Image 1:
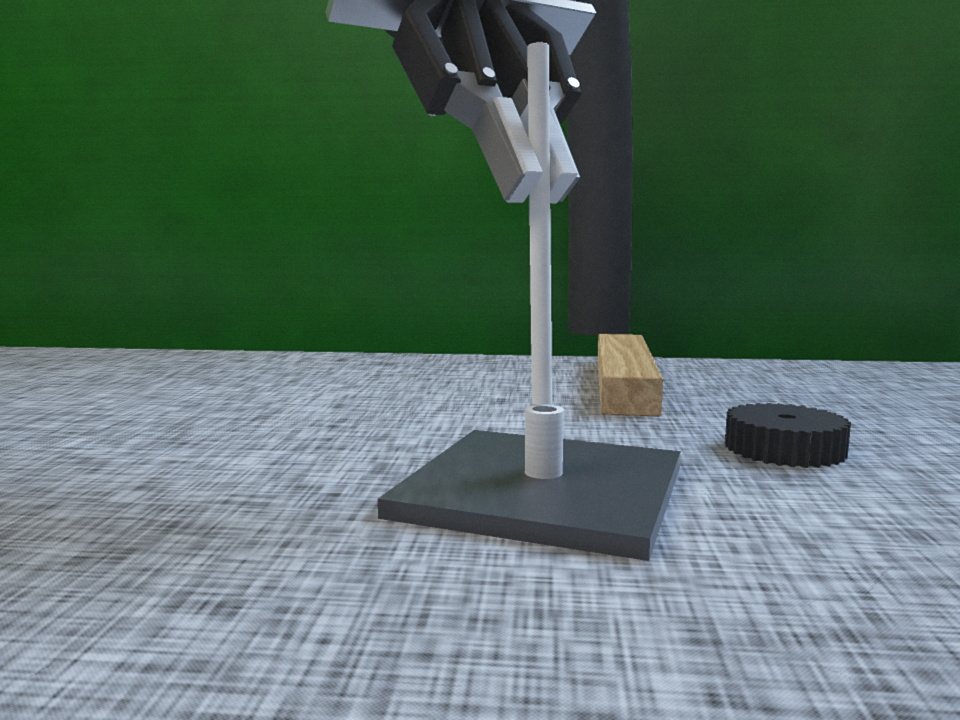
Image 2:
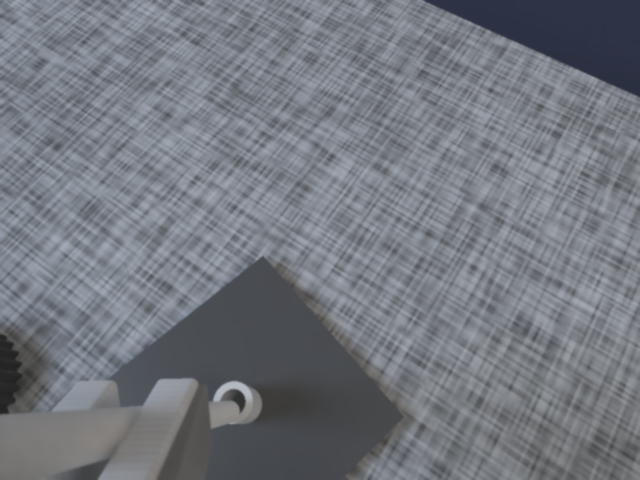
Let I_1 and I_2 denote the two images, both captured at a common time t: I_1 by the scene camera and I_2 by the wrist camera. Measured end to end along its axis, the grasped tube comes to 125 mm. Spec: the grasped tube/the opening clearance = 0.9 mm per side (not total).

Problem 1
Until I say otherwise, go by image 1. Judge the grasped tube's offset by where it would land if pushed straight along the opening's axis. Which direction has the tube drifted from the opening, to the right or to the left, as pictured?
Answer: It has drifted to the left.
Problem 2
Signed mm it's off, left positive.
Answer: 1 mm
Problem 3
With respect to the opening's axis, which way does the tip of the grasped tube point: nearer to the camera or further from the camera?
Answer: Nearer
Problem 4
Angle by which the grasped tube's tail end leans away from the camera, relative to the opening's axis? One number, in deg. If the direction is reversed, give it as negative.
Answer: 2.9
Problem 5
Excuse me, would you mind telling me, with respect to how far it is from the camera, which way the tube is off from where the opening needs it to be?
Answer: Too far from the camera
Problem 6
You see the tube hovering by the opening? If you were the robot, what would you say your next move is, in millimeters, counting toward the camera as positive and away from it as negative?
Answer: +3 mm
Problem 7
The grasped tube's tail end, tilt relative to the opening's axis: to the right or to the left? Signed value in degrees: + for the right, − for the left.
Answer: -1.5
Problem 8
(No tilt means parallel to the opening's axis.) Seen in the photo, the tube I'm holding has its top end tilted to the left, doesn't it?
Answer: Yes
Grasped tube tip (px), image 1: [541, 402]
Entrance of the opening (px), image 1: [544, 409]
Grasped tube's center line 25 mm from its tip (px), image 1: [541, 334]
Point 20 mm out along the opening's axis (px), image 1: [545, 354]
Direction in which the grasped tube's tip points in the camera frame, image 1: [0.02, 0.99, 0.14]
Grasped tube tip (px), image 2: [228, 411]
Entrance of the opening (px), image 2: [232, 402]
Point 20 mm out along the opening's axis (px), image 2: [220, 399]
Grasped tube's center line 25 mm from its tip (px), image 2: [210, 414]
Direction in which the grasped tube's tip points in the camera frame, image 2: [0.02, 0.33, 0.94]
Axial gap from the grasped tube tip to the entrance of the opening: 2 mm
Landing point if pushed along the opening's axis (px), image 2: [229, 411]
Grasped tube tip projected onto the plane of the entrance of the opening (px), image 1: [541, 406]
